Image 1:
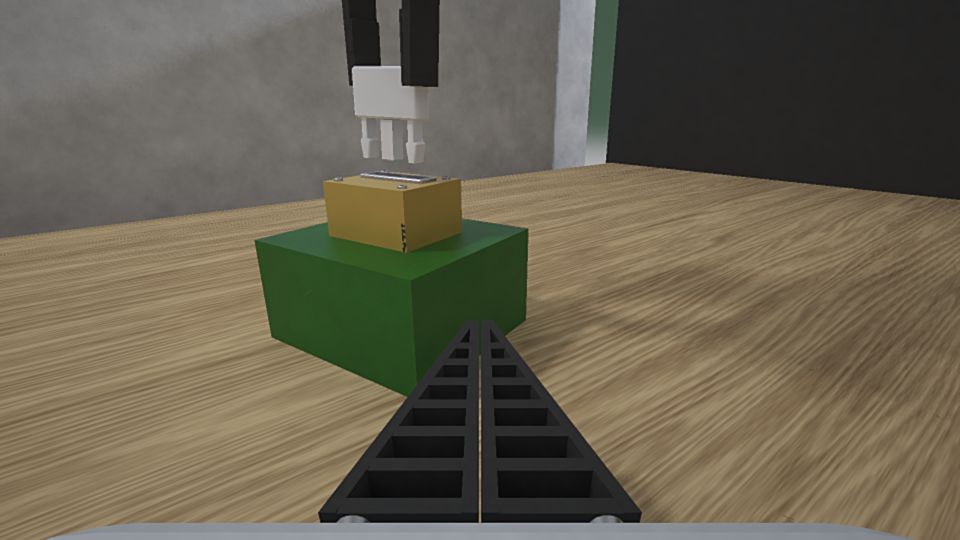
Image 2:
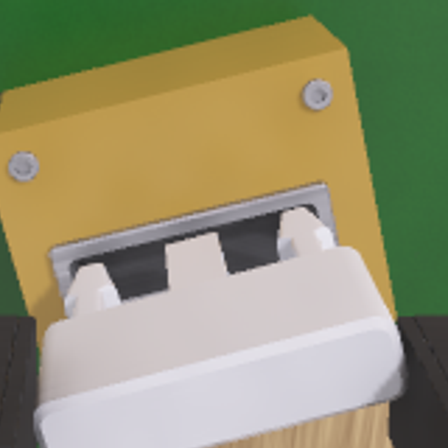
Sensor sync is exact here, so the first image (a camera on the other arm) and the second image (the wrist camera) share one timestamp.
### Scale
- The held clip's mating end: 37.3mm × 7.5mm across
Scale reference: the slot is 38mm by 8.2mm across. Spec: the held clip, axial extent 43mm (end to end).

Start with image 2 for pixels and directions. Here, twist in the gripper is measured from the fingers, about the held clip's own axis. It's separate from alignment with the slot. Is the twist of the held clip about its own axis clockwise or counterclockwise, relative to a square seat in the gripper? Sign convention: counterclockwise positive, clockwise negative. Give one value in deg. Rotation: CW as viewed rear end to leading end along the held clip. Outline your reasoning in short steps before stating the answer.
Across its leading end, its midline runs from x=84, y=291 to x=312, y=230
Square in the fingers, that would run from x=79, y=261 to x=315, y=261
So it's rolled about 16° counterclockwise
Final answer: 16

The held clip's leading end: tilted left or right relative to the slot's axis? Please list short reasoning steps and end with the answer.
Leading end at x=197, y=261
30 mm back along its center line: x=211, y=353
If it were straight, that would be at x=220, y=350
The difference has a component of 8.9 px left
At about 8.38 px/mm, that's 8.9 / 8.38 = 1.1 mm
Its rear end leans asin(1.1 / 30) = 2° that way, so its leading end points right
Final answer: right

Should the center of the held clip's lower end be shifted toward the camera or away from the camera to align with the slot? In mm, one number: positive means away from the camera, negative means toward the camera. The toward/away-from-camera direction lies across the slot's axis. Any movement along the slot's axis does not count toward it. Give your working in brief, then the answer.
Image 2: leading end at x=197, y=261, slot at x=196, y=256
Image 1: leading end at x=392, y=159, slot at x=397, y=175
Let g be the gap along the axis, d the offset away from image 2's camera, and s the offset to the right in image 2
s ≈ 0.0 mm
In image 2 it looks 0.7 mm out along the axis: 0.36 g + 0.93 d = 0.7
In image 1 it looks 7.9 mm out along the axis: 0.99 g + 0.1 d + 0.09 s = 7.9
Solving: g = 8.2 mm, d = -2.4 mm
Final answer: 2.4

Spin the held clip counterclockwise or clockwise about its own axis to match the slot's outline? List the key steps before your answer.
Across its leading end, its midline runs from x=84, y=291 to x=312, y=230
Matched to the slot, that would run from x=83, y=286 to x=313, y=235
So it's rolled about 3° counterclockwise
Final answer: clockwise
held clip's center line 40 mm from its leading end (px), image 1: x=389, y=74
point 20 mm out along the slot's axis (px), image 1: x=394, y=135
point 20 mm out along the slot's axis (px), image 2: x=209, y=309
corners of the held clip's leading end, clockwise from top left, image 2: x=77, y=268, x=306, y=205, x=318, y=254, x=92, y=314
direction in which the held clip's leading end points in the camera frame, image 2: [0.00, -0.34, 0.94]
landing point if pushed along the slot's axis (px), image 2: x=192, y=241
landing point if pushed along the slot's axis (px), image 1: x=393, y=176

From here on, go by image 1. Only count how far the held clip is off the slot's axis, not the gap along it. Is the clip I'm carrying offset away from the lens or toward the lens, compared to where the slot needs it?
It's offset toward the lens.
